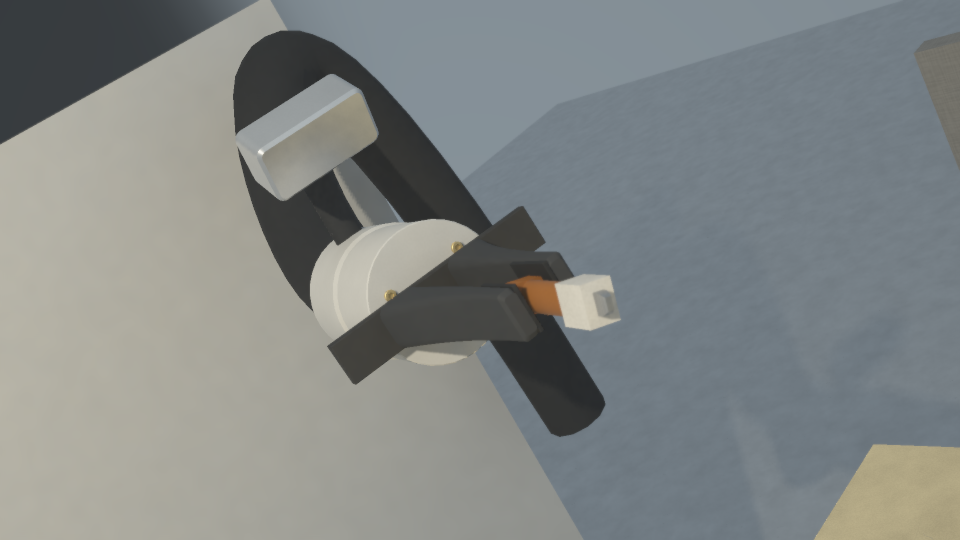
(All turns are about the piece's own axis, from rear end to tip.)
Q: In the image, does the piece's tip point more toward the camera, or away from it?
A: toward
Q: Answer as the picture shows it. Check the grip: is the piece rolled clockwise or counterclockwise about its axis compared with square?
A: clockwise
